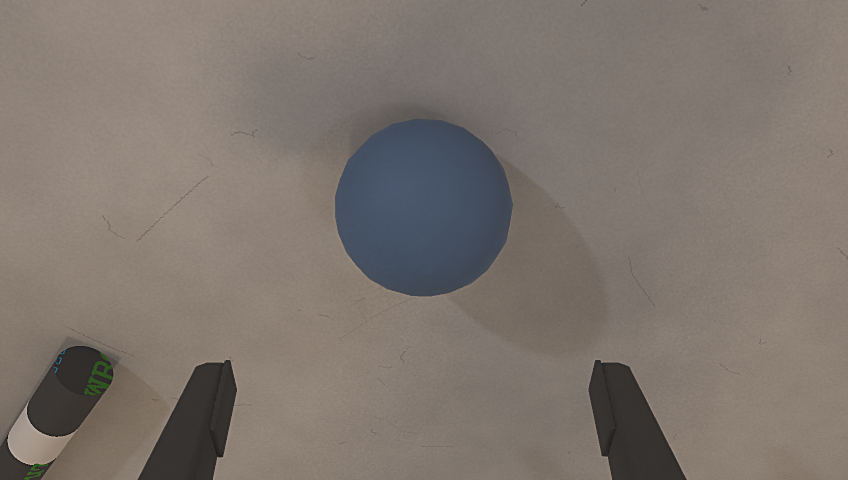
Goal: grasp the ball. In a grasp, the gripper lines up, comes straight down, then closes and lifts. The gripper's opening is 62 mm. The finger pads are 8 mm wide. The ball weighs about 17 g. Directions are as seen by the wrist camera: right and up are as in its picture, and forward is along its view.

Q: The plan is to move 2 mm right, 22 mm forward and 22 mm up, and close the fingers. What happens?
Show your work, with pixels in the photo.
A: Open fingertips: [269, 245] and [577, 246]
Their height above the table: 32 mm
Way in: clear.
The fingers overlap it by 6 mm from their tips.
They meet a corner or a slope.
That's too steep for friction to hold.
Answer: It slips out of the fingers as they lift.

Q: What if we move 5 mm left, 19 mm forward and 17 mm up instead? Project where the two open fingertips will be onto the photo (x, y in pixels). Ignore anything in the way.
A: [230, 270] and [543, 271]
